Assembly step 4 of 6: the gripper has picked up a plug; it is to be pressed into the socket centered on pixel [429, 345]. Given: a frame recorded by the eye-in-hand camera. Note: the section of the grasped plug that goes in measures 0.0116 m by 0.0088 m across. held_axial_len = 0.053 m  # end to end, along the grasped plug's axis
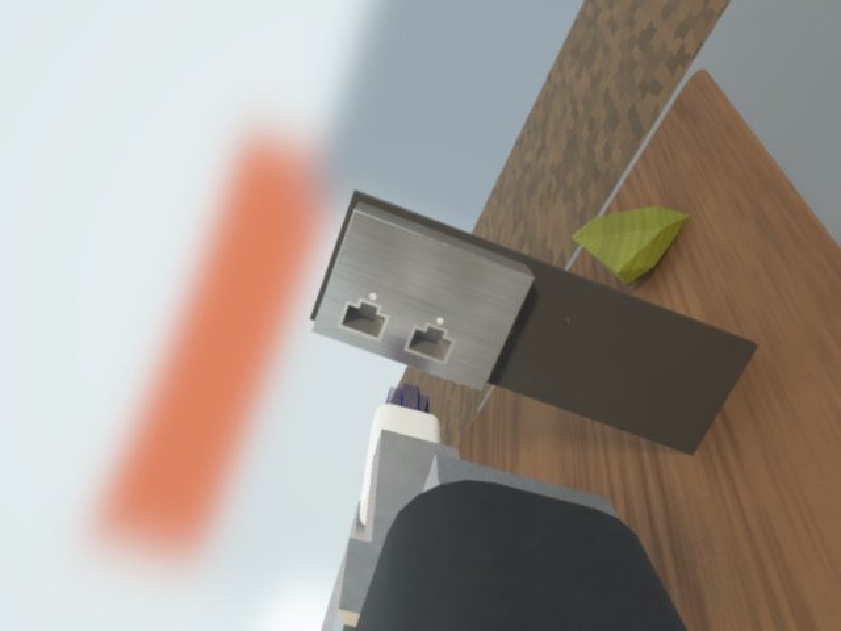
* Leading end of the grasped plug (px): x=406, y=400
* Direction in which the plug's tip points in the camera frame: [0.01, -0.35, 0.94]
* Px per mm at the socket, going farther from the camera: 3.1
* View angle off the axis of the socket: 21°
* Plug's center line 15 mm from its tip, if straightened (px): x=406, y=425
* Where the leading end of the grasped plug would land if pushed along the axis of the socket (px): x=407, y=382
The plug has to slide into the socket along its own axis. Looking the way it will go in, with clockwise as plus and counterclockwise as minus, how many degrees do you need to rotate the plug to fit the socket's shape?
+5°
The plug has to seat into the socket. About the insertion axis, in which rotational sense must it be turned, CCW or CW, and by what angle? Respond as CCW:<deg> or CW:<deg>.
CW:5
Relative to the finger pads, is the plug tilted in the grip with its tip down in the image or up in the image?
Up
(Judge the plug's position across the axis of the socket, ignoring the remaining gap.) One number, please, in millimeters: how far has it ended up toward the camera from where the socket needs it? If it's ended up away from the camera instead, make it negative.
-12.3 mm
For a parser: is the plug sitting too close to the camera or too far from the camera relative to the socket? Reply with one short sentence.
It is too far from the camera.
